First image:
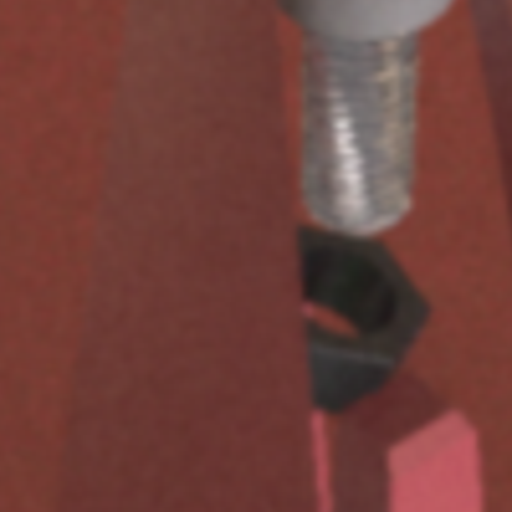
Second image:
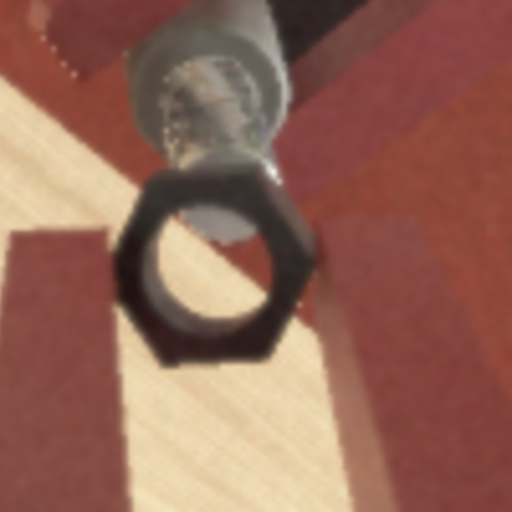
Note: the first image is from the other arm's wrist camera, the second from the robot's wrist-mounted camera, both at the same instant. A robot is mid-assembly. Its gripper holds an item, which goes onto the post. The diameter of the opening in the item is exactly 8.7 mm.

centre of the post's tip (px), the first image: (356, 196)
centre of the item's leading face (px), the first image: (343, 290)
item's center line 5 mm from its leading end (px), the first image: (321, 332)
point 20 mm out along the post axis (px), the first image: (353, 376)
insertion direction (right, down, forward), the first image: [-0.01, -0.74, -0.67]
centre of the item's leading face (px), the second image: (219, 256)
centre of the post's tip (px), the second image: (227, 195)
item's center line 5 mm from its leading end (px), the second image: (210, 267)
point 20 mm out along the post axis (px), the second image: (248, 309)
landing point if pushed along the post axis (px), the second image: (209, 195)
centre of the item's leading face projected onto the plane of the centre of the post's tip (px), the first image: (344, 185)
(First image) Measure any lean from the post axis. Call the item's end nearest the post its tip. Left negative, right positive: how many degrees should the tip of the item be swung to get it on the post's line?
-19°
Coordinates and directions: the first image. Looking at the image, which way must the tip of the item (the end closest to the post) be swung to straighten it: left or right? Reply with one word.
left
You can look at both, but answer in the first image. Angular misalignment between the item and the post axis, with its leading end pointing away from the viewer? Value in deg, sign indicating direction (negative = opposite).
1
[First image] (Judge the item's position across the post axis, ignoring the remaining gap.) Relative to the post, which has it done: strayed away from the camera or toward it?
away
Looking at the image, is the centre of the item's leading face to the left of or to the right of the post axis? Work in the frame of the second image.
left
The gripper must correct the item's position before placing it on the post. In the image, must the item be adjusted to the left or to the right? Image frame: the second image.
To the right
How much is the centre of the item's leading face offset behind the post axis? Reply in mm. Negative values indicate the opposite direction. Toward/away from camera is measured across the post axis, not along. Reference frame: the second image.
-0.3
